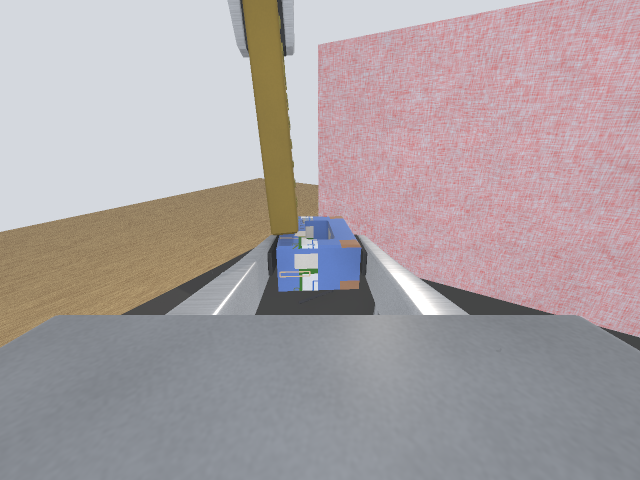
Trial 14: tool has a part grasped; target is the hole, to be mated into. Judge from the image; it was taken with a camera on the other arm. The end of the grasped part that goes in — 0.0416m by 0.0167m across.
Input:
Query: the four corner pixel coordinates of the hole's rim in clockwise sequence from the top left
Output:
x=304, y=220, x=328, y=220, x=335, y=239, x=305, y=239
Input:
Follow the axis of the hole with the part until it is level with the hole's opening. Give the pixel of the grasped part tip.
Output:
x=286, y=230
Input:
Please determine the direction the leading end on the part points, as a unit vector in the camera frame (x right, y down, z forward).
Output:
[0.07, 0.96, 0.26]
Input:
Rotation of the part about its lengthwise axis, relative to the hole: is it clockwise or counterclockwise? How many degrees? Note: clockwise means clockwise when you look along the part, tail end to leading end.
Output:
counterclockwise, 1 degree
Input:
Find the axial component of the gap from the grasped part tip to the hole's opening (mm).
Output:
2.1 mm
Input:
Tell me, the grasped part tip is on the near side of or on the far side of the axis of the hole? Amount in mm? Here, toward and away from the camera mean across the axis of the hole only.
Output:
Unclear from this view: probably between 11.0 mm to the near side and 1.0 mm to the near side. A closer look or another angle would help.
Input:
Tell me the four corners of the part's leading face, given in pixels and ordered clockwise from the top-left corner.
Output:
x=277, y=222, x=296, y=221, x=296, y=233, x=273, y=235
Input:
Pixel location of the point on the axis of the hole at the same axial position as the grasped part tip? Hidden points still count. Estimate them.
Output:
x=318, y=225
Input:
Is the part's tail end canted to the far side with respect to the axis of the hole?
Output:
yes
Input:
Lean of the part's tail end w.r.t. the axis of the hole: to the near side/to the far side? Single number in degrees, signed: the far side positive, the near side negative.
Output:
5
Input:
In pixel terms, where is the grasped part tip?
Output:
x=286, y=227
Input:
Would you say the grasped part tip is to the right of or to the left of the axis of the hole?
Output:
left
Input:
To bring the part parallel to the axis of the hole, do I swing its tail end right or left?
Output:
right
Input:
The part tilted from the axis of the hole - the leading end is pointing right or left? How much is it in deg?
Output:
right, 4 degrees
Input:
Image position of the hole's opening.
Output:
x=318, y=228
